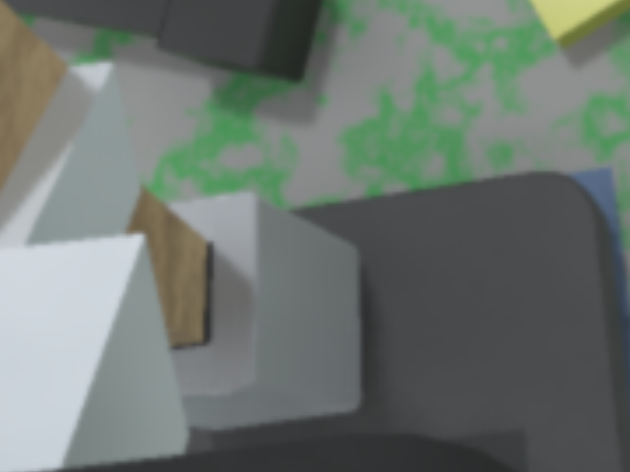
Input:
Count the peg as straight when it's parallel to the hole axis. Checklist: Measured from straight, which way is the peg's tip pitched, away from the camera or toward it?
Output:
The tip is pitched 10.1° away from the camera.
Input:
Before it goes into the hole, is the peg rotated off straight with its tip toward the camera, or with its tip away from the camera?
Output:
It's rotated with its tip away from the camera.
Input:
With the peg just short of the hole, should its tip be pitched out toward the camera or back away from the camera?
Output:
Out toward the camera
